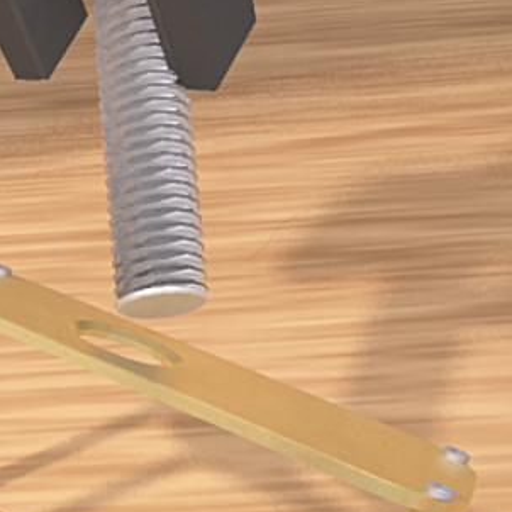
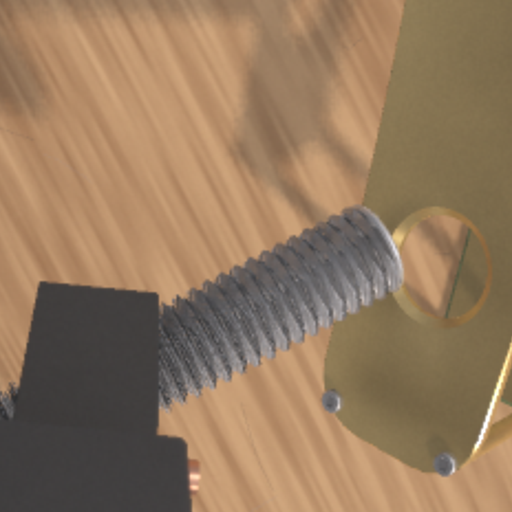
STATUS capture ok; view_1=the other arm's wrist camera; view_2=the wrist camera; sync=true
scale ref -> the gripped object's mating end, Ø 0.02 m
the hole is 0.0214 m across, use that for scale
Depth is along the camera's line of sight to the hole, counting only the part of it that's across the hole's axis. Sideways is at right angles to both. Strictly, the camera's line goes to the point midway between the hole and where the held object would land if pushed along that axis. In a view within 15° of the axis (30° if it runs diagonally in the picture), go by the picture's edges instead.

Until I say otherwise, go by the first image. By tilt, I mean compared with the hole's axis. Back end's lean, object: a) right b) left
b
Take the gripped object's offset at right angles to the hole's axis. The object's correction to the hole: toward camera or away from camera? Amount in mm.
Toward camera, 10 mm.
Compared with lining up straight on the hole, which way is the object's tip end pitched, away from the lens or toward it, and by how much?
Toward the lens, 29.7°
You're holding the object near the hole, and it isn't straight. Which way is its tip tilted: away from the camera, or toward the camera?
toward
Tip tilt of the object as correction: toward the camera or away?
As correction, the tip should be tilted 29.7° away from the camera.
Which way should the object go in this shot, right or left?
It should go left.
